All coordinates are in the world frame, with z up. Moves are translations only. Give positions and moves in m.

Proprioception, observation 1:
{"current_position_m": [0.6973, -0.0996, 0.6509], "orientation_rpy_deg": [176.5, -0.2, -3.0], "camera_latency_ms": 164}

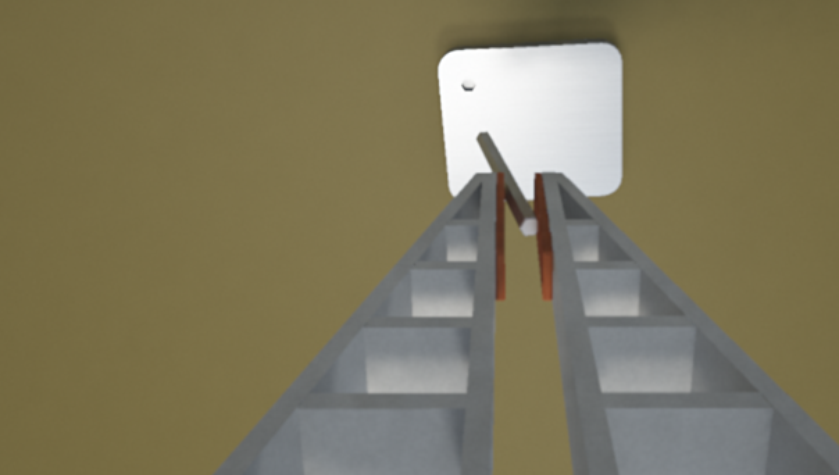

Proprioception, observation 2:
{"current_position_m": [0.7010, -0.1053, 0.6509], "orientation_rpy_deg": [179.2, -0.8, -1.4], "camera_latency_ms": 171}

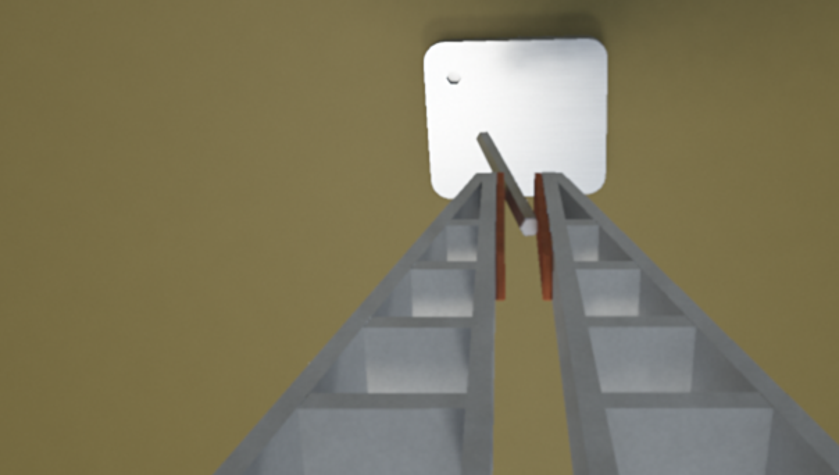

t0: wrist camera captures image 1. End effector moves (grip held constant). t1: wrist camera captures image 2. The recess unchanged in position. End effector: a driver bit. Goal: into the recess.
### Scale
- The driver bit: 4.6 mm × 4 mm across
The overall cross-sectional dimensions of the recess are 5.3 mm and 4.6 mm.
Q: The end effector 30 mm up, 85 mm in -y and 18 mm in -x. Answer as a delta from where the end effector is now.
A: [-0.0180, -0.0850, 0.0300]
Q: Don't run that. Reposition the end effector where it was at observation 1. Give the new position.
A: [0.6973, -0.0996, 0.6509]
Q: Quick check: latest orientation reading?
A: [179.2, -0.8, -1.4]
